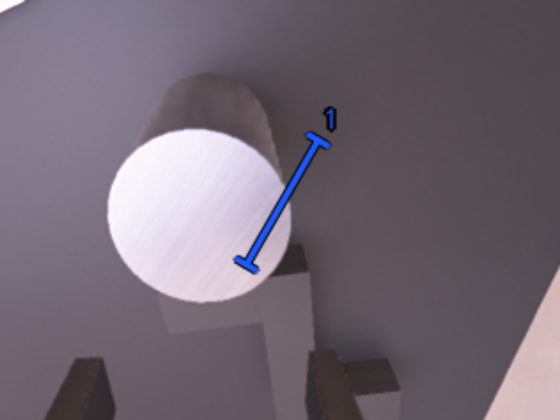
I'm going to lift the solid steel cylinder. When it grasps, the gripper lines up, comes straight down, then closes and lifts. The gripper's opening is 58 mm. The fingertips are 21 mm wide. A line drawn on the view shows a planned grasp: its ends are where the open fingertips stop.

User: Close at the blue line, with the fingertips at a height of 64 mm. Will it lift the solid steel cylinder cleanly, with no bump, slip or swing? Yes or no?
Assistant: No
